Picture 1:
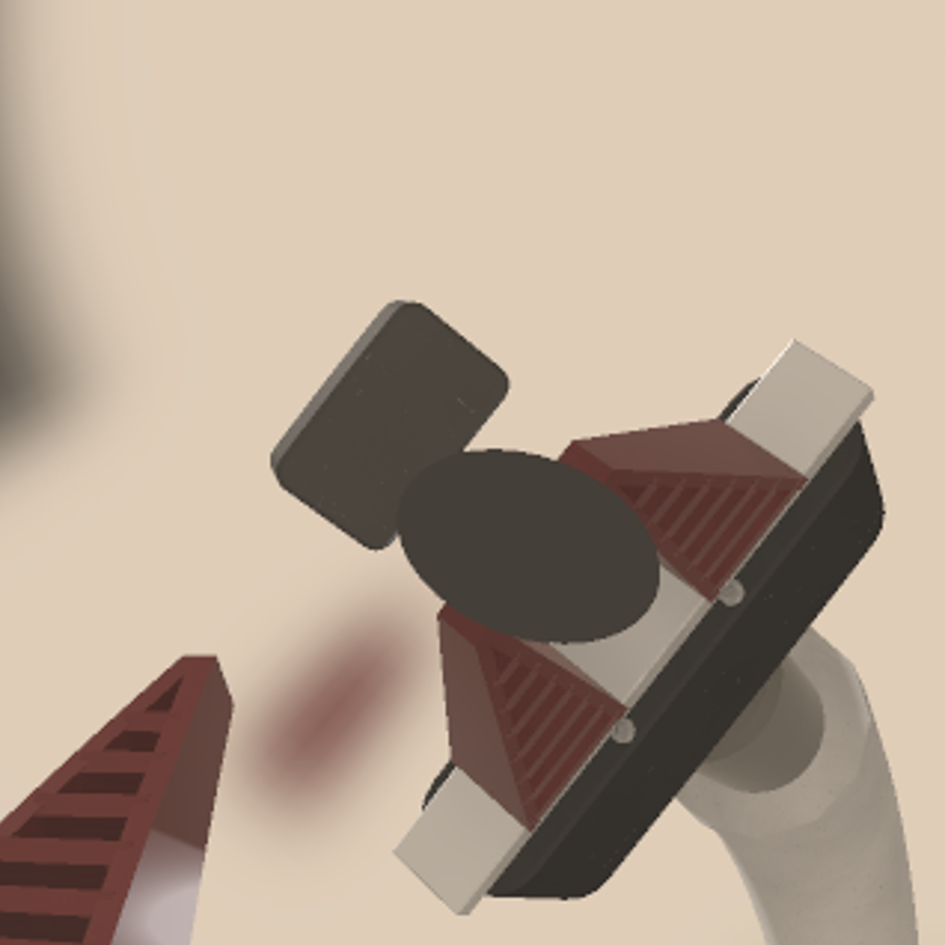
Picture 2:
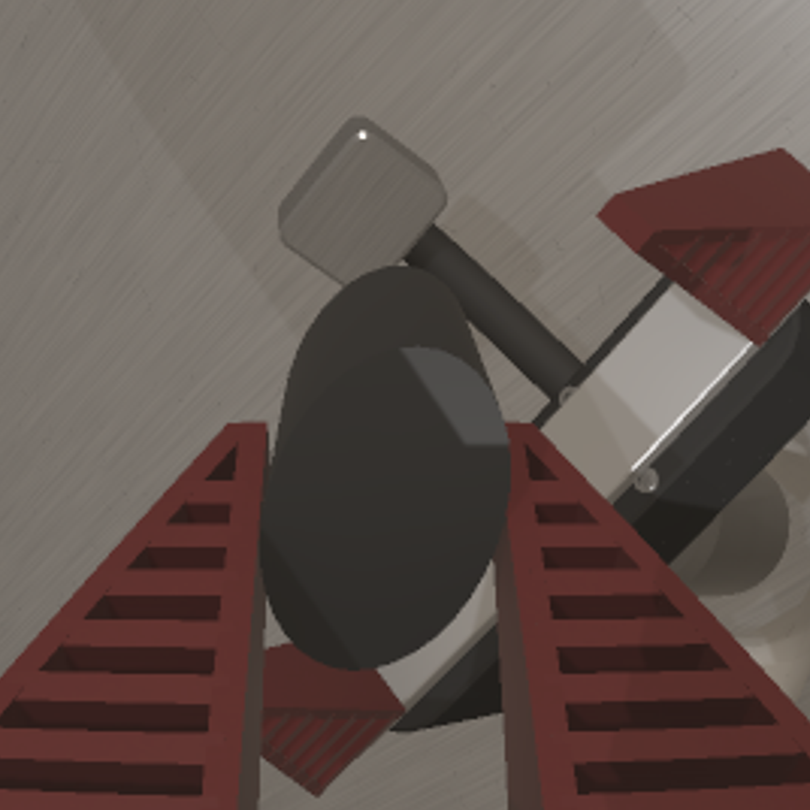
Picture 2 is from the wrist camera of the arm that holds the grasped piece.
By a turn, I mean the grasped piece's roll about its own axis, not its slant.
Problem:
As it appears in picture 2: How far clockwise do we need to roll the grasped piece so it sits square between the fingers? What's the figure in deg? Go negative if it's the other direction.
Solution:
-17
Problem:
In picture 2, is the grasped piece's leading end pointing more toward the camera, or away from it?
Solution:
Away
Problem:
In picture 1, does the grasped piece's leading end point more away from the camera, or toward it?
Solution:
Toward
